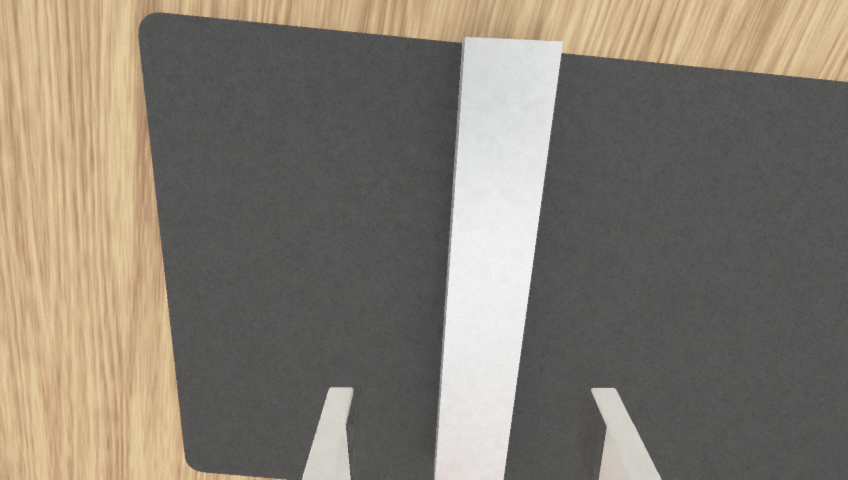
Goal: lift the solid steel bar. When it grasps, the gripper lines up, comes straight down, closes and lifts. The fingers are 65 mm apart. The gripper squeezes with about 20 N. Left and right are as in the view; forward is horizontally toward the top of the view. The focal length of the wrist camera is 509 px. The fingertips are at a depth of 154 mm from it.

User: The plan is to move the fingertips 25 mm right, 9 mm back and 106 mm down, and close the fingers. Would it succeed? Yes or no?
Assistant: Yes

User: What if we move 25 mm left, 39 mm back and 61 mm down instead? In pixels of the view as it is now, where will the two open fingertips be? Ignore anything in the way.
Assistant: (328, 387) and (474, 387)

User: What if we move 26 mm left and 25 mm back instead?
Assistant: (284, 474) and (486, 475)

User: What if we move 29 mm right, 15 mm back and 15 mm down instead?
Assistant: (454, 419) and (647, 420)

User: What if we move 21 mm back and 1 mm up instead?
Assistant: (367, 467) and (572, 468)
